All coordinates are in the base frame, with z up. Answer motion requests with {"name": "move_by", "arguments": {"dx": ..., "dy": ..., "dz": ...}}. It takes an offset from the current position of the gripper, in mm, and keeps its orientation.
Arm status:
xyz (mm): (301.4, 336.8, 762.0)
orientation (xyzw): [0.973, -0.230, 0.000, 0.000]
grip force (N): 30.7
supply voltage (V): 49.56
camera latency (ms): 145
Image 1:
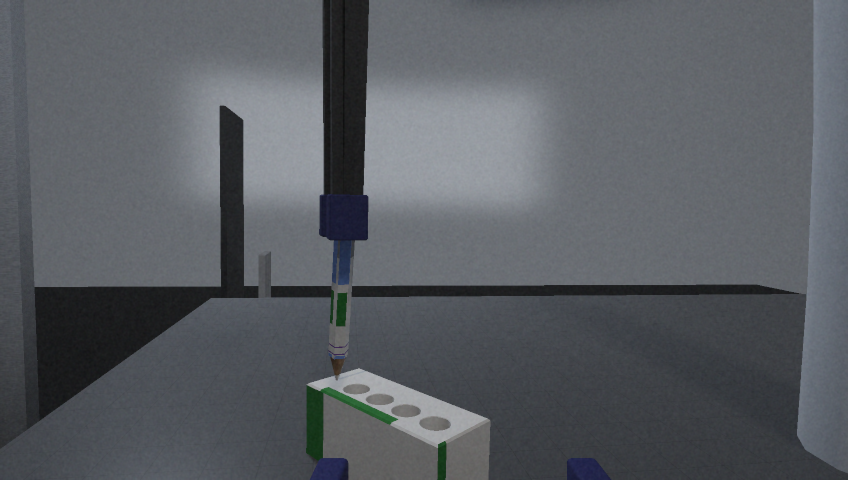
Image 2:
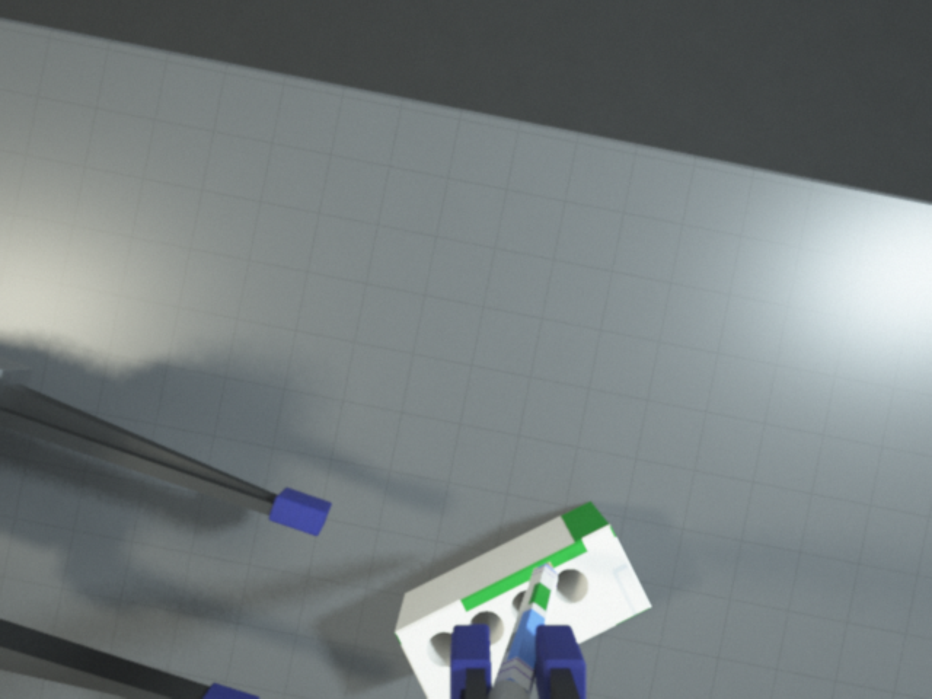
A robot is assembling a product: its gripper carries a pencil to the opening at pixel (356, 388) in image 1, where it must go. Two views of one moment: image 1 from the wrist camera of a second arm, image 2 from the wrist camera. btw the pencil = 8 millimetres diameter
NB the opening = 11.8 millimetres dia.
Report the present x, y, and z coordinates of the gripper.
(301.4, 336.8, 762.0)
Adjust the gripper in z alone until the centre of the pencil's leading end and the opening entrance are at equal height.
{"name": "move_by", "arguments": {"dx": 0.0, "dy": 0.0, "dz": -8.0}}
